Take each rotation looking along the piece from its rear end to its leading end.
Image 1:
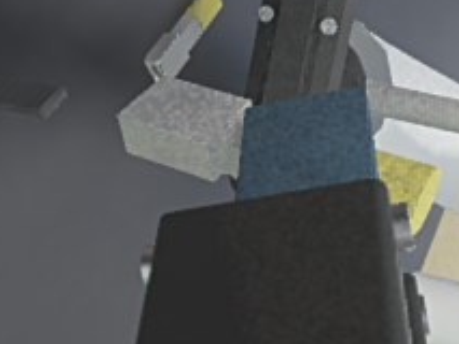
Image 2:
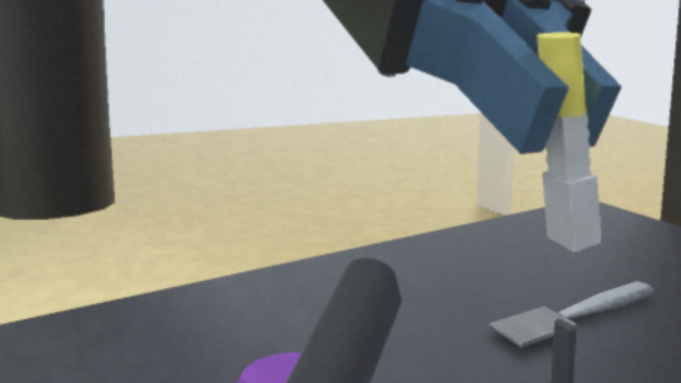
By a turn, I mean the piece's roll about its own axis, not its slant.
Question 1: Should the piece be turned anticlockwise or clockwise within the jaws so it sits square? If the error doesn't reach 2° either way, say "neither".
anticlockwise
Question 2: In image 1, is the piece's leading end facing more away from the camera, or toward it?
away
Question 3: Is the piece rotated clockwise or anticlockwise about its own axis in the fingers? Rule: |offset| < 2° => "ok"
clockwise
